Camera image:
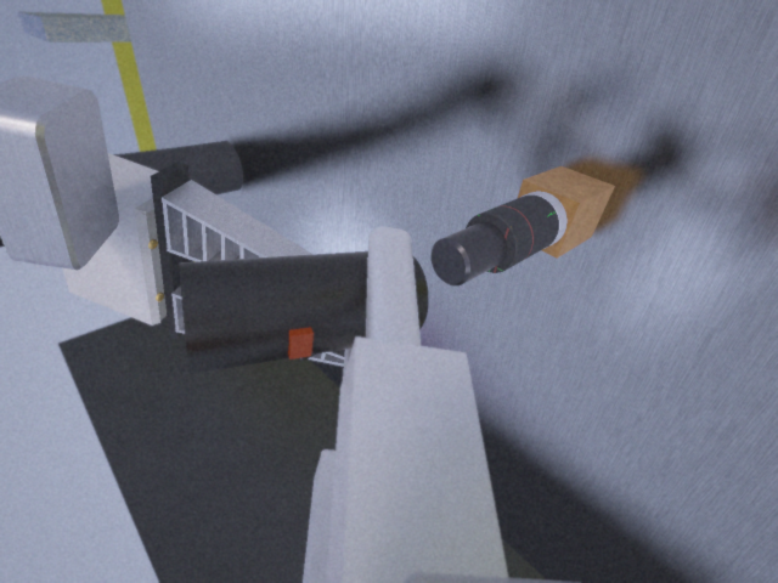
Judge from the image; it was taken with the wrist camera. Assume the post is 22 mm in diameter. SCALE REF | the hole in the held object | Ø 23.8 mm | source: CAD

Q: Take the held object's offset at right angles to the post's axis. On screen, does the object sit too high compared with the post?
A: No

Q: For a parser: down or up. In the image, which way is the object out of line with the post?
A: down

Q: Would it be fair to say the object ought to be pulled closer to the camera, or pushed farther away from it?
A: pushed

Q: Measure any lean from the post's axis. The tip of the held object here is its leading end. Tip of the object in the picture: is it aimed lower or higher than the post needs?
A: lower

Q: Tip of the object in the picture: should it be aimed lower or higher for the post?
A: higher

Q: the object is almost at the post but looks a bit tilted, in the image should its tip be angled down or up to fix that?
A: its tip should be angled up.

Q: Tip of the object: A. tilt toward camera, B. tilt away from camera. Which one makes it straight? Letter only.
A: B
